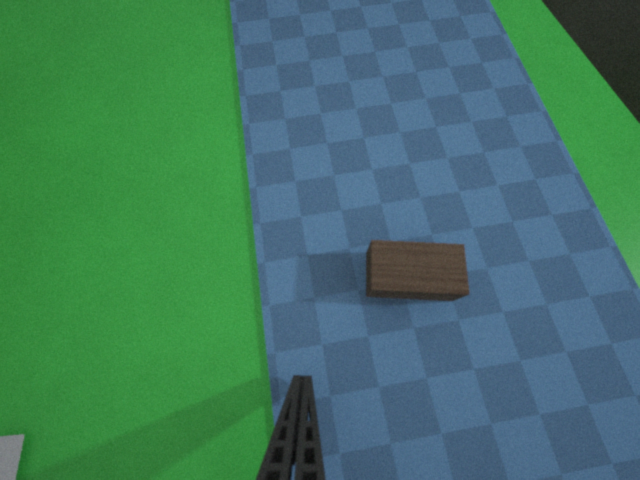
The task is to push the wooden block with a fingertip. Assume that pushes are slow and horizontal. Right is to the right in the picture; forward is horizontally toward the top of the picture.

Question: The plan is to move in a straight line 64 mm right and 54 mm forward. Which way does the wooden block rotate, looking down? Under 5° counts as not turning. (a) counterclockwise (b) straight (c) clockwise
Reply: b
